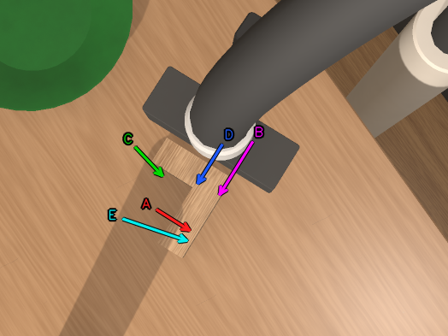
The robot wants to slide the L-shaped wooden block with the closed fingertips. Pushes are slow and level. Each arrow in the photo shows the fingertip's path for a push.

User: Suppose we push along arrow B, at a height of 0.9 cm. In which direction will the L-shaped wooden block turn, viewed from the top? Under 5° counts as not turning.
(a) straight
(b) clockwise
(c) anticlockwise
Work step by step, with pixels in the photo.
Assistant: The push goes from (252, 142) to (220, 194).
In the photo, it goes mostly down.
The center of mass is at (190, 194).
The push's line passes right of the center of mass.
Pushing down, right of the center of mass, turns it clockwise.
Answer: b
